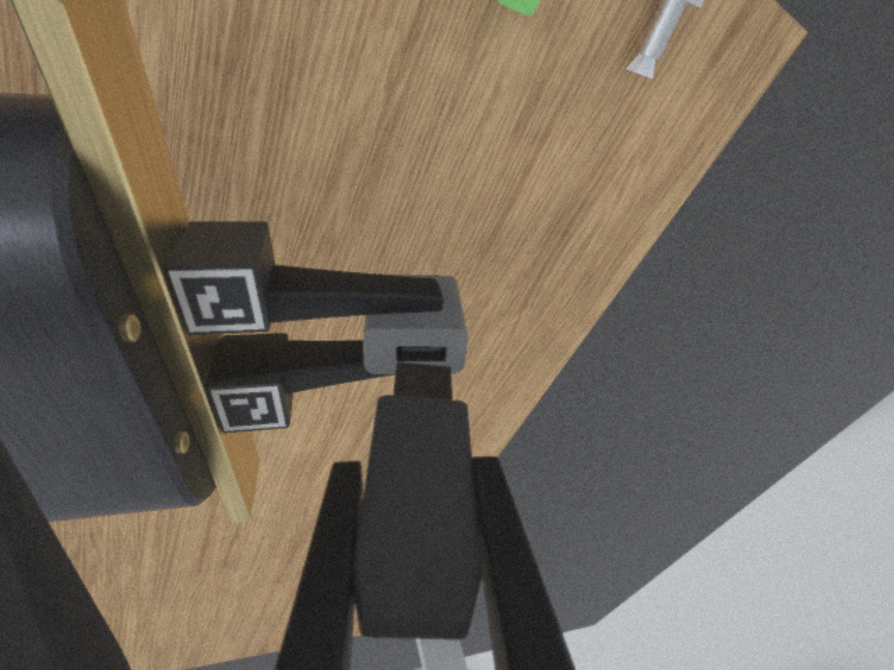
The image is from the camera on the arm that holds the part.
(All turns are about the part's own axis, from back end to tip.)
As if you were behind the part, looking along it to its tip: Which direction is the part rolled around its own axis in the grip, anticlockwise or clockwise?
clockwise
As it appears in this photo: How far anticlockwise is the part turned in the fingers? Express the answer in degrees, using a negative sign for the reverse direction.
-4
